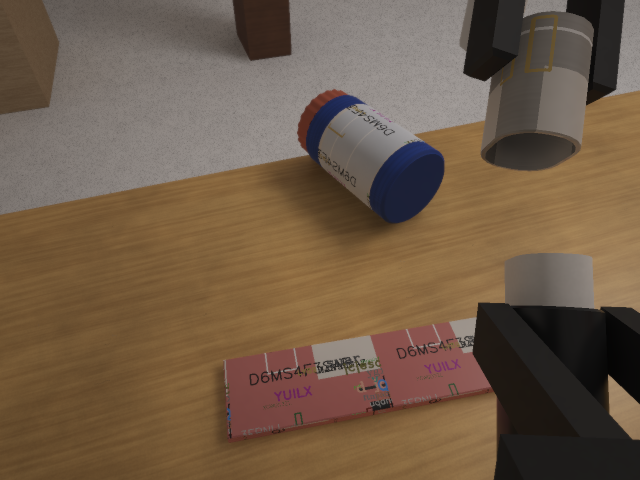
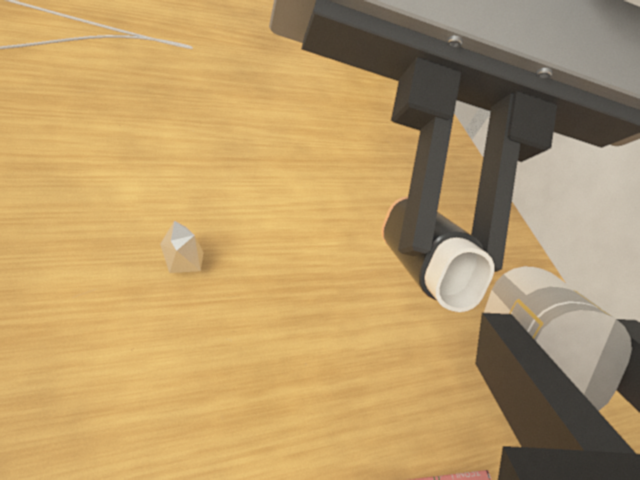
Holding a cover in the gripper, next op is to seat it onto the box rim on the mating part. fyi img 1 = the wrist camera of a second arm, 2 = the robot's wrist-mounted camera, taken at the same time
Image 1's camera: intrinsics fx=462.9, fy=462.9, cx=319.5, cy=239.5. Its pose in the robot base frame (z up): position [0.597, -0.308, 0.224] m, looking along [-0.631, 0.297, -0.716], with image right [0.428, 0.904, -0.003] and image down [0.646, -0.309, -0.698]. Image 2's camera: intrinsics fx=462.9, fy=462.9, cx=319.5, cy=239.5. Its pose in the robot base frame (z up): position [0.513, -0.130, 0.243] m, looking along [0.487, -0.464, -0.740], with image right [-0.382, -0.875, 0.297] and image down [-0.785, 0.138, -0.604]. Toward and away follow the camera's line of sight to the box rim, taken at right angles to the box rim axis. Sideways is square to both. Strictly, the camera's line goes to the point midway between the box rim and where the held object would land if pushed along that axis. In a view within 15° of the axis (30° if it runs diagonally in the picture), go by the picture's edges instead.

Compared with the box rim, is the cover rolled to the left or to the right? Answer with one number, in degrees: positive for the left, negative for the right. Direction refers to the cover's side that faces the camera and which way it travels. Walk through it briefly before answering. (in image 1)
Across its leading end, its midline runs from (488,145) to (566,161)
Matched to the box rim, that would run from (486,147) to (569,159)
So it's rolled about 7° to the right
Answer: -7

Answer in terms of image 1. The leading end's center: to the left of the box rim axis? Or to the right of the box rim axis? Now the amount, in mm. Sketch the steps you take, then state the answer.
Leading end at (527,153), box rim at (545,260)
Gap along the axis ≈ 24.3 mm
Pushed straight on, it lands at (529,257)
Its miss has a component of 16.9 px to the left
Scale that way ≈ 4.91 px/mm
Offset = 16.9 / 4.91 = 3.4 mm
Answer: 3.4 mm left

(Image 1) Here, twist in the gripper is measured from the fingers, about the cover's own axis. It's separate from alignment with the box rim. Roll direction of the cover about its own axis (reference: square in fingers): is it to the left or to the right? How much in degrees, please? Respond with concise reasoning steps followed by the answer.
Across its leading end, its midline runs from (488,145) to (566,161)
Square in the fingers, that would run from (491,142) to (561,163)
So it's rolled about 11° to the left
Answer: 11° left

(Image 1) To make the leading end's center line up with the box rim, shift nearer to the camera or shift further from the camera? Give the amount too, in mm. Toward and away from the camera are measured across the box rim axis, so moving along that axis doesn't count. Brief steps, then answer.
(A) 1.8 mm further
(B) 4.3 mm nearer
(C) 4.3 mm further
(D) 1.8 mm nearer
Image 1: leading end at (527,153), box rim at (545,260)
Image 2: leading end at (522,310), box rim at (464,280)
Let g be the gap along the axis, d the offset away from image 1's camera, and s the offset to the right in image 1
s ≈ -3.4 mm
In image 1 it looks 24.7 mm out along the axis: 0.99 g - 0.14 d = 24.7
In image 2 it looks -4.5 mm across the axis (down is positive): 1.0 d + 0.06 s = -4.5
Solving: g = 24.3 mm, d = -4.3 mm
Answer: C
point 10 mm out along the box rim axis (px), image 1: (545,217)
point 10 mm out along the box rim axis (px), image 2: (478,293)
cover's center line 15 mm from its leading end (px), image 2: (547,337)
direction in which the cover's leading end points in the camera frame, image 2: [0.05, -0.24, 0.97]
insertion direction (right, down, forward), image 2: [-0.08, -0.28, 0.96]
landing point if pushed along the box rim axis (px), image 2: (482,276)

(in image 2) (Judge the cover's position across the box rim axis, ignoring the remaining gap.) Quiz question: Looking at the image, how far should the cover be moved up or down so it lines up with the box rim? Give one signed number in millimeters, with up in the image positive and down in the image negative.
-4.4 mm
